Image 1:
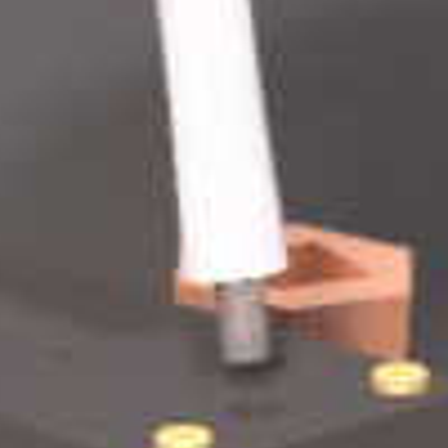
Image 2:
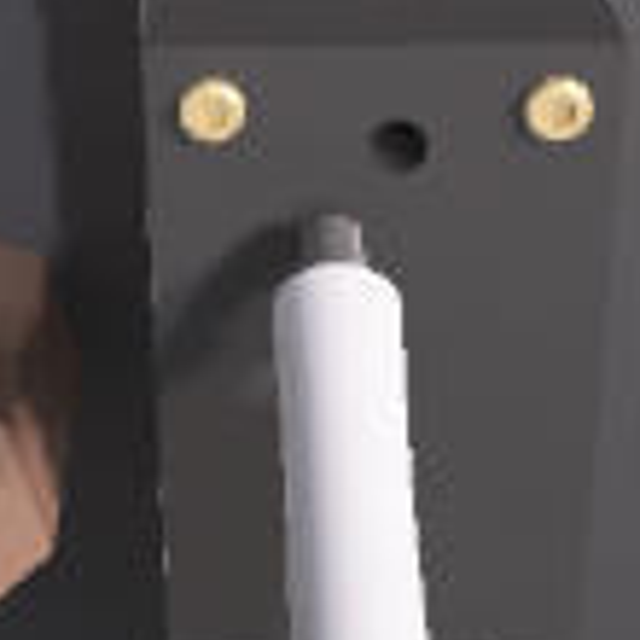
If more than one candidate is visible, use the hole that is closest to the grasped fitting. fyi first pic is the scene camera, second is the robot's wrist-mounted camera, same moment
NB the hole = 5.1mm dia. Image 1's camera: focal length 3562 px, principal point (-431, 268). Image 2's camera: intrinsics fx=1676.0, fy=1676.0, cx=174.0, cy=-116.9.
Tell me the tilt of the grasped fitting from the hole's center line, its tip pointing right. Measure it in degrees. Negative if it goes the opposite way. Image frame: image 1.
+6
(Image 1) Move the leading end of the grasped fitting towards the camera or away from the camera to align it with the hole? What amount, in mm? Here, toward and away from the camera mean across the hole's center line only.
towards, 9 mm
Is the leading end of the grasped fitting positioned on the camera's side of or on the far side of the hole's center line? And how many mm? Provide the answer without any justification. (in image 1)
far side, 9 mm
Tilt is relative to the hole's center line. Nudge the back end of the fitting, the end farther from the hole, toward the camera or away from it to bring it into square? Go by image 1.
Toward the camera
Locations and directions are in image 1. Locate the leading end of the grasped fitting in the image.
(247, 357)
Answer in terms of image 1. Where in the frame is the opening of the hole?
(254, 411)
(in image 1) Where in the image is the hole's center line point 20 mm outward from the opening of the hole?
(250, 209)
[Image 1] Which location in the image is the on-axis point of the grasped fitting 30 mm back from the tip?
(210, 55)
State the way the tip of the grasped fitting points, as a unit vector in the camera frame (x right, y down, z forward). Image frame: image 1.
[0.15, 0.98, 0.14]
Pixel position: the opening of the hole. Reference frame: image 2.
(397, 147)
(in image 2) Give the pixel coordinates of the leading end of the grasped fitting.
(331, 235)
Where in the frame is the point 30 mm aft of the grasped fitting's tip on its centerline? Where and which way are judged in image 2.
(351, 540)
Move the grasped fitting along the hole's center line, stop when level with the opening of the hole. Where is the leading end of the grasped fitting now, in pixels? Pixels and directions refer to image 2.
(330, 216)
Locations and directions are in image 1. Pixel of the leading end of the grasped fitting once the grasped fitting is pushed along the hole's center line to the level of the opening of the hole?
(248, 384)
